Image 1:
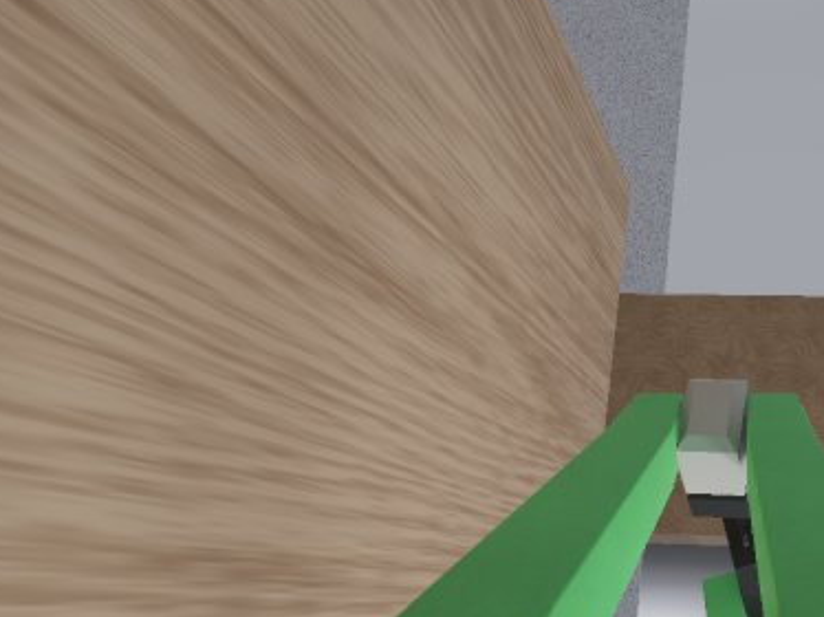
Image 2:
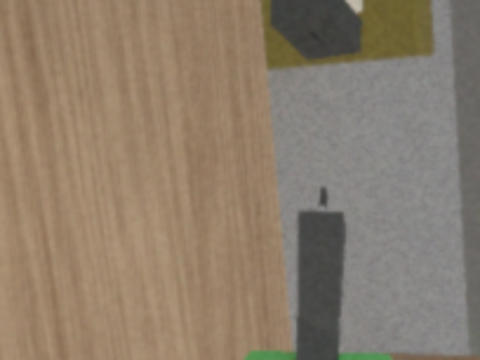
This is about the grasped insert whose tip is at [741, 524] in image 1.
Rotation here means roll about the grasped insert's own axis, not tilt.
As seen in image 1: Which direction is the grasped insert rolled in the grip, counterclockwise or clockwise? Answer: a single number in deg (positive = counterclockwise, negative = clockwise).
0
